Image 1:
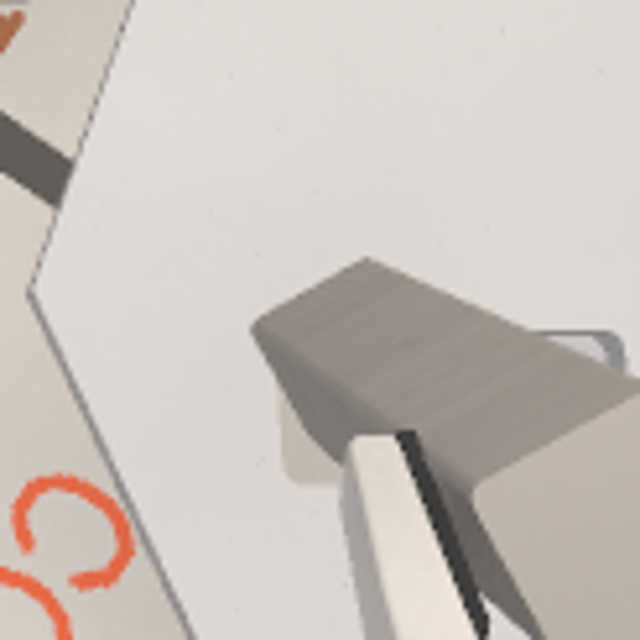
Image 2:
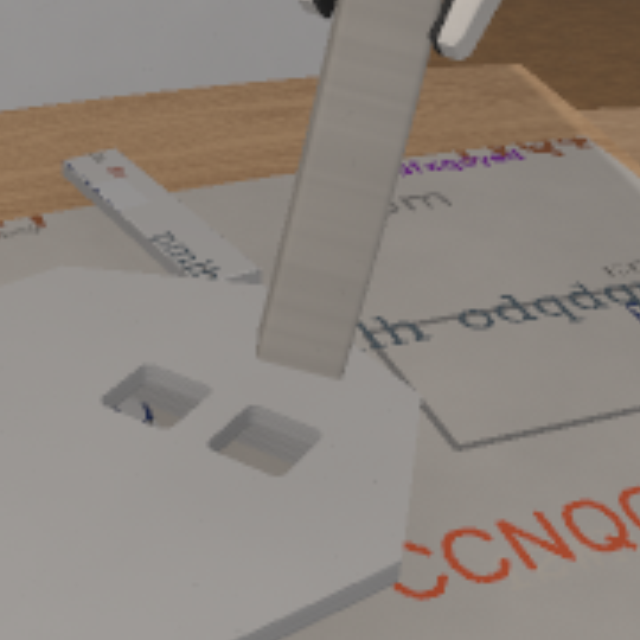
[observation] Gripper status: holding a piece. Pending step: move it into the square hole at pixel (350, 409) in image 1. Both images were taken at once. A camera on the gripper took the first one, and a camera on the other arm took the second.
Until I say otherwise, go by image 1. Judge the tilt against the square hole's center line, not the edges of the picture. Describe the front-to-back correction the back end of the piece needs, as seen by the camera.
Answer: Leaning away from the camera

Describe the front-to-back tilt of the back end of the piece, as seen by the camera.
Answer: Leaning toward the camera

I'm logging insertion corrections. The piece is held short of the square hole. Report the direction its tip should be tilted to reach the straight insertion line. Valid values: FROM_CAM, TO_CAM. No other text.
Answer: TO_CAM

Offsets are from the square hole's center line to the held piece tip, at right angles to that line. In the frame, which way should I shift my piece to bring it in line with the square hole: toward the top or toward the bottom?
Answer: bottom

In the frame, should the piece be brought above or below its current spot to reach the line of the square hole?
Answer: Below

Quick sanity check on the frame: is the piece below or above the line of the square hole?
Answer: Above

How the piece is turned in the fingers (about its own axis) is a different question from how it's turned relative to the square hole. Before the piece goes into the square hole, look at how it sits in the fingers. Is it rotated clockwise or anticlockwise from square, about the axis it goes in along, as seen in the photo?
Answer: It's rotated anticlockwise from square.

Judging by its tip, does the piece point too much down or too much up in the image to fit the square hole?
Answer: up

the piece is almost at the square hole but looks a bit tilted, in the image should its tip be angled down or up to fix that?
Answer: its tip should be angled down.

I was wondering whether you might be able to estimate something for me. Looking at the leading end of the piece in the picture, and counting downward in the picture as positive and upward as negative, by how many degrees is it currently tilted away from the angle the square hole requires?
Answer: -14°

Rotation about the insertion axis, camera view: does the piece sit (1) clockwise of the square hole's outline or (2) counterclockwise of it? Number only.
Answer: 2

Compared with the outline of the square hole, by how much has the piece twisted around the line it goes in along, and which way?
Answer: Anticlockwise, 28°.

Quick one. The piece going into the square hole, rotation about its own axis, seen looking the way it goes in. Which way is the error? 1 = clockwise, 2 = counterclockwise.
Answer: 2

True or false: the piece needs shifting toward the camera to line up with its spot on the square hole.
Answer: False

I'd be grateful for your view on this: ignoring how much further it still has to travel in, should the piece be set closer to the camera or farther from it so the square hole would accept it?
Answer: farther

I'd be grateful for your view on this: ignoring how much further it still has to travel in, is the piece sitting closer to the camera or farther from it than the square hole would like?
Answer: closer
